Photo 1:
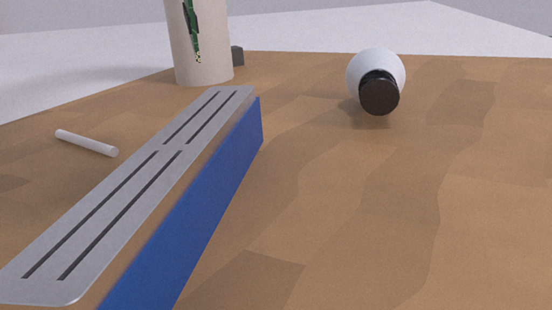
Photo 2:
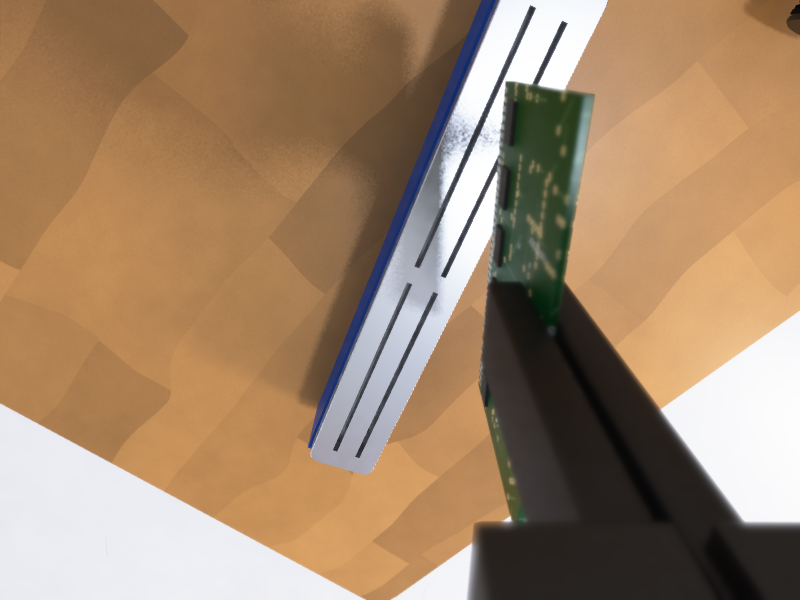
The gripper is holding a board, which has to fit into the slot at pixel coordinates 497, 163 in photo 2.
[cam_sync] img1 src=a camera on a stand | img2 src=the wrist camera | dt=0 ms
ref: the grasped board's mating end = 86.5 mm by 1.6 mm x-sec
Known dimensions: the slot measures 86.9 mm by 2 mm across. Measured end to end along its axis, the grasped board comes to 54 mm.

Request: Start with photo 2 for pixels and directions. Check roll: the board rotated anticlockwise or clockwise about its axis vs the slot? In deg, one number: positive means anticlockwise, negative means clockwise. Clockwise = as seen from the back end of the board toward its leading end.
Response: 22
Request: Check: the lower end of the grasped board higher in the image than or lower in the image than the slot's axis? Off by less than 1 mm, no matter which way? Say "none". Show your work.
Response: Leading end at (492,254), slot at (497,163)
Gap along the axis ≈ 37.8 mm
Pushed straight in, it lands at (473,214)
Its miss has a component of 51.2 px toward the bottom of the picture
Scale that way ≈ 2.99 px/mm
Offset = 51.2 / 2.99 = 17.1 mm
So: lower
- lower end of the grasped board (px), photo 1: (193,45)
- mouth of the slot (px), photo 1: (215,113)
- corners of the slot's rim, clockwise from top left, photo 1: (234,91), (237,91), (189,142), (185,142)
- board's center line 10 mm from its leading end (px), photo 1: (190,22)
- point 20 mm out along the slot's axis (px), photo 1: (210,74)
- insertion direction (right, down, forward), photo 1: [0.08, 0.92, 0.38]
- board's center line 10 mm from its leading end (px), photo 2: (499,268)
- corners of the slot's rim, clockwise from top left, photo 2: (559,26), (565,29), (447,274), (442,272)
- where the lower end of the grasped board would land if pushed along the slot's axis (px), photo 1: (204,124)
